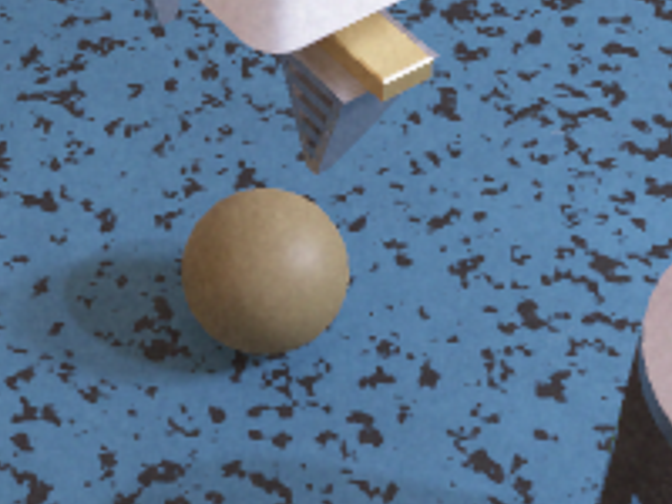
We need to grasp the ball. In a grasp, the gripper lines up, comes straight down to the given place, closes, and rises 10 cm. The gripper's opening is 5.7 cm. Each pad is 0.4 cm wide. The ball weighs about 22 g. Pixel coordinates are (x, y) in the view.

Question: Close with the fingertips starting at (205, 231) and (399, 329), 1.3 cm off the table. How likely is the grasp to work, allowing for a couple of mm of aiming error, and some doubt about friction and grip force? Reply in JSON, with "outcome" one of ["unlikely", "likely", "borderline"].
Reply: {"outcome": "borderline"}
